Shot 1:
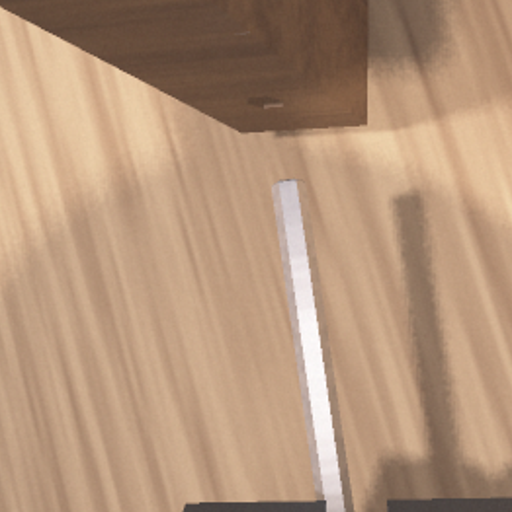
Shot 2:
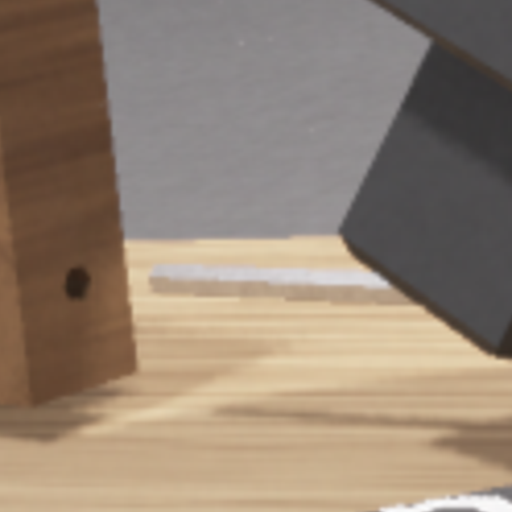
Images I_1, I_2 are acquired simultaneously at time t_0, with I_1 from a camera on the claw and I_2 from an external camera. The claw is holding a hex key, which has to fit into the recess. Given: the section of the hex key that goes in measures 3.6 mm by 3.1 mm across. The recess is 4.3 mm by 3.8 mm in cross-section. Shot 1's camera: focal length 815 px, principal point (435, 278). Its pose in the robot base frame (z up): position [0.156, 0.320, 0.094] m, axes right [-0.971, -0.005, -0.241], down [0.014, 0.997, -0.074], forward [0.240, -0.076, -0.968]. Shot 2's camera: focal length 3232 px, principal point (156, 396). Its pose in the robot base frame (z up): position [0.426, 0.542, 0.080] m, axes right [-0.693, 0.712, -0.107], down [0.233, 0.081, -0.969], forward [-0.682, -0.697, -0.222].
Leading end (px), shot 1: (288, 182)
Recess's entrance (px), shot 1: (265, 102)
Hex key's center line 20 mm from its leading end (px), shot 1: (315, 372)
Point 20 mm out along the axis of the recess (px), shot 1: (261, 289)
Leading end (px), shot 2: (156, 279)
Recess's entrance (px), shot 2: (77, 284)
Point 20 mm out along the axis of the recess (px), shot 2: (213, 296)
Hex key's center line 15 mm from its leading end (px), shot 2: (276, 284)
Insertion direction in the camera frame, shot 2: [-0.71, -0.08, 0.70]
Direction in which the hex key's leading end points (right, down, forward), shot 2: [-0.82, -0.06, 0.57]
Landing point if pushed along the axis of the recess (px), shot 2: (97, 274)
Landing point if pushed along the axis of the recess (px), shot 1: (289, 99)
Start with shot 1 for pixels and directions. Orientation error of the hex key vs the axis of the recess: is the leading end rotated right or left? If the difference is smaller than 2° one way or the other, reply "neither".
Left
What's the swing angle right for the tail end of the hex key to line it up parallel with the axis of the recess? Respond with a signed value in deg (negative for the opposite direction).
-9
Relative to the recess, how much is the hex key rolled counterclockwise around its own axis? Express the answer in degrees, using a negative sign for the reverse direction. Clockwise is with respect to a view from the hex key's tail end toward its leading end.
-20
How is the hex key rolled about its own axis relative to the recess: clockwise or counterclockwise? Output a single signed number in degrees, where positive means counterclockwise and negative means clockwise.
-20
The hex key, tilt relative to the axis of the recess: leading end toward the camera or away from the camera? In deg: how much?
3° away
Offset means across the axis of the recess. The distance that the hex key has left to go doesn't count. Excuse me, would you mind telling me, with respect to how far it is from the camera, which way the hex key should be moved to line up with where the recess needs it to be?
Farther from the camera
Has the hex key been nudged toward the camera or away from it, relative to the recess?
Toward it
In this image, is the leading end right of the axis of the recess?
Yes
